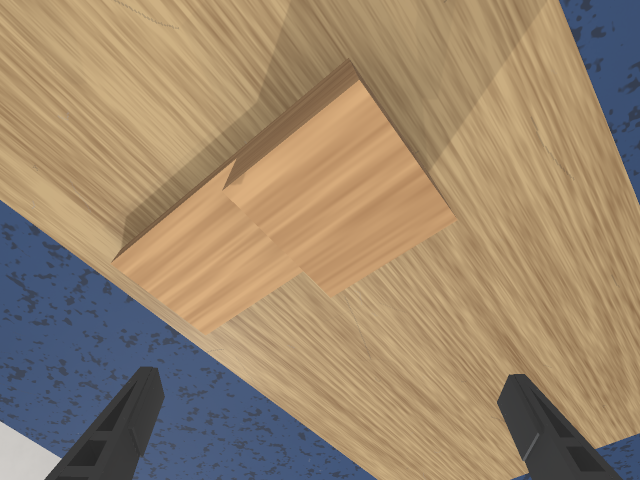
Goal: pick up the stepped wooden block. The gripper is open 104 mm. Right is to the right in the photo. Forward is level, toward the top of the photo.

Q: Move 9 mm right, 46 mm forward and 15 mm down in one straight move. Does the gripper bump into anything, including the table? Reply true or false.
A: false

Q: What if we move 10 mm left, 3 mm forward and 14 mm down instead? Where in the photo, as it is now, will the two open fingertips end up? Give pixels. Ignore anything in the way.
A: (143, 339) and (459, 346)

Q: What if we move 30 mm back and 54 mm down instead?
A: (213, 327) and (440, 332)

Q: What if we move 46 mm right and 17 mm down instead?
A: (315, 339) and (615, 346)

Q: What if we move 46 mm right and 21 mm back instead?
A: (315, 421) and (623, 426)

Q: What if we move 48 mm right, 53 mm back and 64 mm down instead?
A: (319, 345) and (521, 350)

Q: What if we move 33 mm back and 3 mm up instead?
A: (179, 454) and (482, 458)

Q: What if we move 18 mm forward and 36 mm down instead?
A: (183, 262) and (474, 271)
